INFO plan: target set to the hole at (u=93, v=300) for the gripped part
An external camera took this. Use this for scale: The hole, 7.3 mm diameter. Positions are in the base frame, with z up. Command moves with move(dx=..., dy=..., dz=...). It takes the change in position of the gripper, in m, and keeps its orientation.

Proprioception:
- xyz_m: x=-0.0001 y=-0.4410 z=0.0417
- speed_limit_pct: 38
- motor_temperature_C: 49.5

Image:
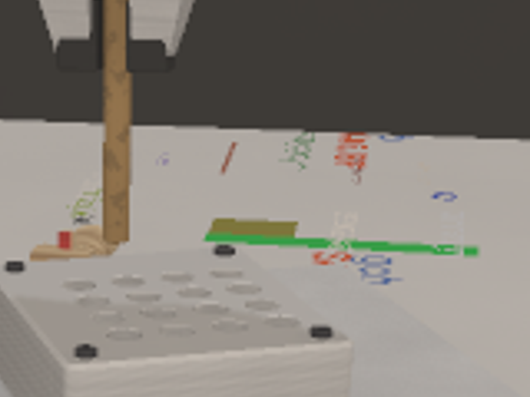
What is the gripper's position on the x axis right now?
-0.0001 m

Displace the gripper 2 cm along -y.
move(dx=0.0000, dy=-0.0200, dz=0.0000)
